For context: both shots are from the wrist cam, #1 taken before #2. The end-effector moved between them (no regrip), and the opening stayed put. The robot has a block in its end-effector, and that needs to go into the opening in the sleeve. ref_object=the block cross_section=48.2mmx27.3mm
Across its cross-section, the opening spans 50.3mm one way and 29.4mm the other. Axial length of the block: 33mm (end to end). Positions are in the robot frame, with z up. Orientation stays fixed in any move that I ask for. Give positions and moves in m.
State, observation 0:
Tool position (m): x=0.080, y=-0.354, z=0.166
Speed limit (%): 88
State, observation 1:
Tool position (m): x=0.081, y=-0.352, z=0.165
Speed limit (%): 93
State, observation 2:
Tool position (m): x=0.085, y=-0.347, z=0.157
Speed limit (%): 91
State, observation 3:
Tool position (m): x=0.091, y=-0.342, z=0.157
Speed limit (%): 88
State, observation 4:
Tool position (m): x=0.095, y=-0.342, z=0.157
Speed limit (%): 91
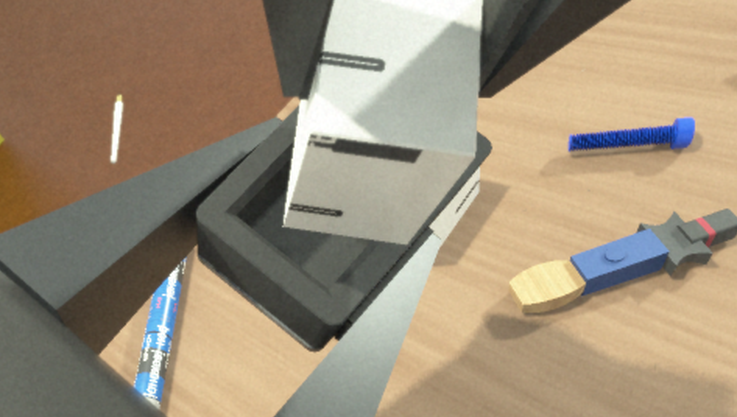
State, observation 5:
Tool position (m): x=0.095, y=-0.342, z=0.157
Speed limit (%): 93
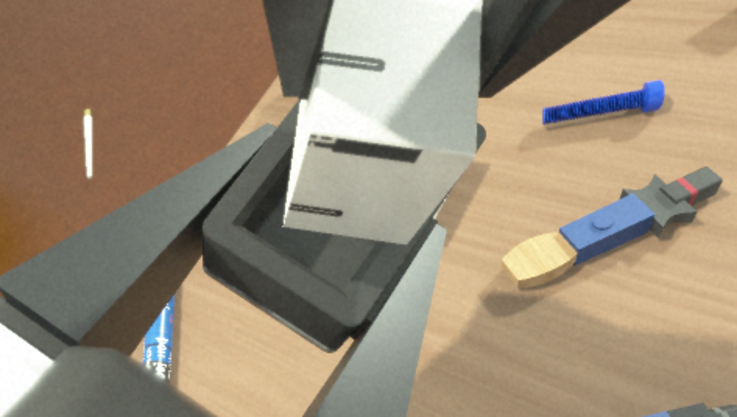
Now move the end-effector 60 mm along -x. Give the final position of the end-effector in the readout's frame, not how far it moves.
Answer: x=0.035, y=-0.342, z=0.157
